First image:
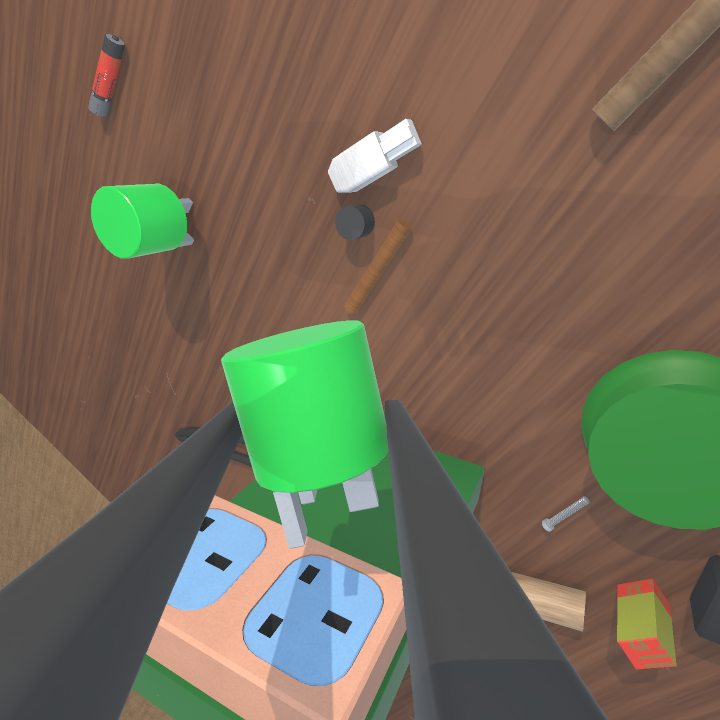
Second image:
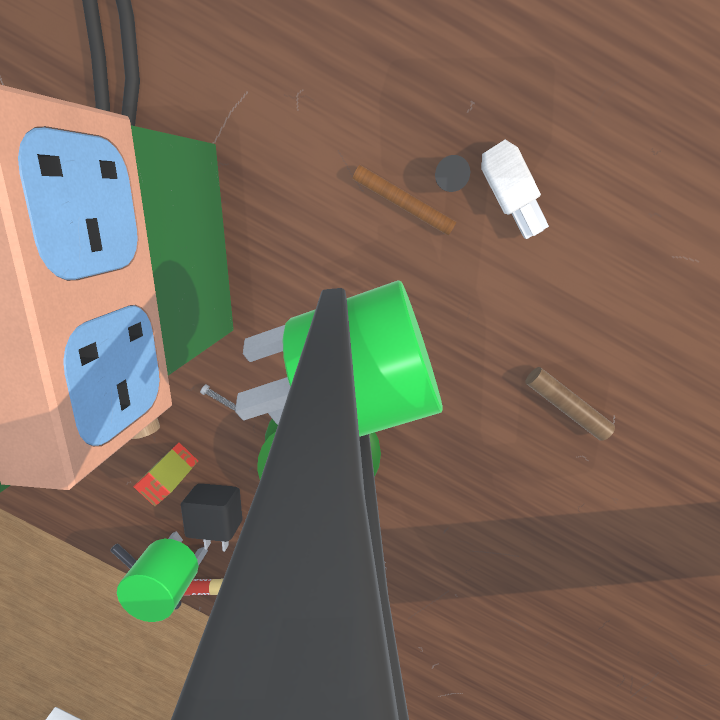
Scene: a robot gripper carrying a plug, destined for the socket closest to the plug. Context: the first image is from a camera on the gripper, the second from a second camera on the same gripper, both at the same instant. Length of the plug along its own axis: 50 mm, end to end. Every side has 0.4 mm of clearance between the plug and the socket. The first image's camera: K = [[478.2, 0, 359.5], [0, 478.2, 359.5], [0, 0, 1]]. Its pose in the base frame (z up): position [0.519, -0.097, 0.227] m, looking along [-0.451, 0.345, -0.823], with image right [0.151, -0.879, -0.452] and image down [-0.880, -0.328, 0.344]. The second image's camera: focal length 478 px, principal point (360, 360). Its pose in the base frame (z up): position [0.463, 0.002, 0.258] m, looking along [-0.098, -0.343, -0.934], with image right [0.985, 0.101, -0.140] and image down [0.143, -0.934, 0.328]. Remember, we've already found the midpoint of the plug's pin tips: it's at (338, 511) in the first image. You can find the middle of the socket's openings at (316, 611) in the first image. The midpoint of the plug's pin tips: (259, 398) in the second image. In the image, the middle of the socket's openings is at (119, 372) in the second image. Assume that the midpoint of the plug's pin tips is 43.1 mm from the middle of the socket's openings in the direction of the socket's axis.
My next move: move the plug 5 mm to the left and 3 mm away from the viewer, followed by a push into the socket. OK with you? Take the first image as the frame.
Not yet. Tilt the plug's rear end 15° to the right and 13° toward the viewer, pivoting on its leading end. Roll it 27° clockwise, as seen from its rear end. Then make that move, and push it straight in.
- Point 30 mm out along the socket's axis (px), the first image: (317, 539)
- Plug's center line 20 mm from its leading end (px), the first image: (320, 445)
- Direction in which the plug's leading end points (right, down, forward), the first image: [0.22, 0.96, 0.20]
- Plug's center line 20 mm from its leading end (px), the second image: (322, 377)
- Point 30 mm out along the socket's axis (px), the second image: (214, 376)
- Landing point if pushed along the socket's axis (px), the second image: (123, 390)
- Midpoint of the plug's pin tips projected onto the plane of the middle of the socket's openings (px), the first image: (333, 619)

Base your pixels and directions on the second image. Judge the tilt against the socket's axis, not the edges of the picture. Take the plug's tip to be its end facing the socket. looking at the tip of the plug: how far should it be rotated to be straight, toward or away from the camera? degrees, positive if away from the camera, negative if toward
-5°

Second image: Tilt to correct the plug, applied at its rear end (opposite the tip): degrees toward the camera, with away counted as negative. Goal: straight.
-5°
